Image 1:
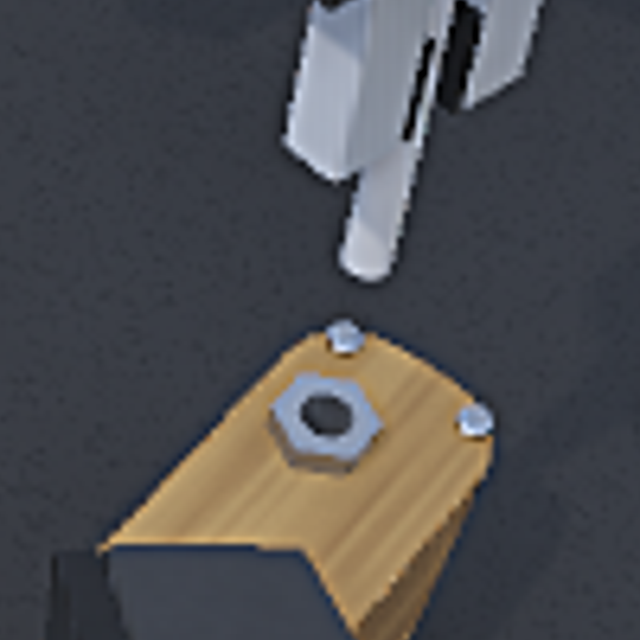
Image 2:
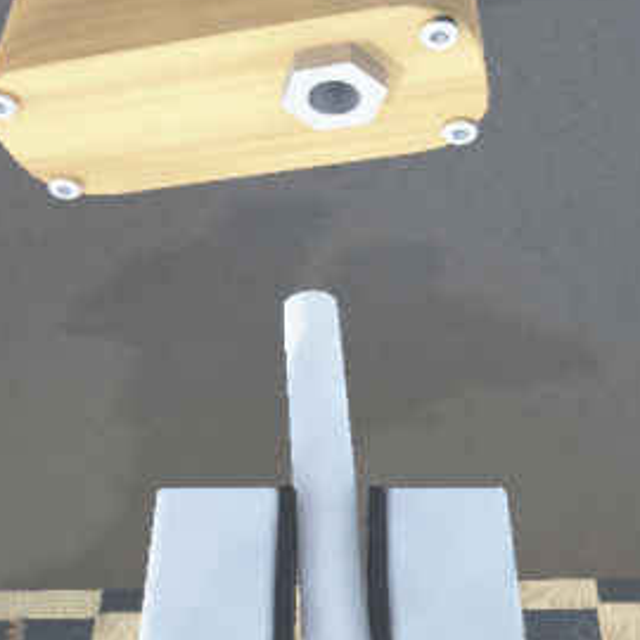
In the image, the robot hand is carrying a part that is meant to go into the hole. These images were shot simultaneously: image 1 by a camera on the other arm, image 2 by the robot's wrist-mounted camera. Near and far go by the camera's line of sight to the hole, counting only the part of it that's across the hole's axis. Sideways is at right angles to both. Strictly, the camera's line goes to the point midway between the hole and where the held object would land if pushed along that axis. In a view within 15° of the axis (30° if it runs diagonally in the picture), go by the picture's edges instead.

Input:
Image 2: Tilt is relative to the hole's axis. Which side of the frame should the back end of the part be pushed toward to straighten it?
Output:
Left
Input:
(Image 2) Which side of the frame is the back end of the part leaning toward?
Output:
Right
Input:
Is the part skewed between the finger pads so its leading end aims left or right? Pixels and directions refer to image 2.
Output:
left
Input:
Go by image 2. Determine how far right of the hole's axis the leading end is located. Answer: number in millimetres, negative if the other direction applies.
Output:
-3
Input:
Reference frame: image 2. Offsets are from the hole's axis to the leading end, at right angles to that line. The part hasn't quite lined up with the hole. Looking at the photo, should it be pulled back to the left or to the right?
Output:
It should be pulled back to the right.
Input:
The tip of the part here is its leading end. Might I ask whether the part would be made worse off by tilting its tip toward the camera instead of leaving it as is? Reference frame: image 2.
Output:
No
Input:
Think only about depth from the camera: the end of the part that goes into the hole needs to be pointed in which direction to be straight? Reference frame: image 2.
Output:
Toward the camera
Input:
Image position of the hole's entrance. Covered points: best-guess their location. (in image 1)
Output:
(326, 415)
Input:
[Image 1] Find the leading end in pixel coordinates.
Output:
(365, 262)
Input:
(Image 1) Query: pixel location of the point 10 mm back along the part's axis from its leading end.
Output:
(381, 199)
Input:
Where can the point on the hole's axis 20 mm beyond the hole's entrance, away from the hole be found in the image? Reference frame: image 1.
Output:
(358, 320)
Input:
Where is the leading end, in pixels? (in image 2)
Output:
(310, 306)
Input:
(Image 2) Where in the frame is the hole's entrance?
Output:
(333, 98)
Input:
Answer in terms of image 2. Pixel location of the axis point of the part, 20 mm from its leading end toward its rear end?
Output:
(322, 465)
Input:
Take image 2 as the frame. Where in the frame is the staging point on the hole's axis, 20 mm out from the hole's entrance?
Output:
(334, 214)
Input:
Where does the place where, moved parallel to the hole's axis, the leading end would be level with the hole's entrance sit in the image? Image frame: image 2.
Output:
(313, 98)
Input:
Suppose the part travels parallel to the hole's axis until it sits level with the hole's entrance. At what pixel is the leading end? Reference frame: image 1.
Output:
(312, 424)
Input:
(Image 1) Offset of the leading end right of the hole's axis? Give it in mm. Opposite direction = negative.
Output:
-2
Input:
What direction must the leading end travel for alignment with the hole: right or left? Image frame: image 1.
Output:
right
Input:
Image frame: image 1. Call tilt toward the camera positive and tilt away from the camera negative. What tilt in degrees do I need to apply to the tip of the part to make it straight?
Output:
-8°
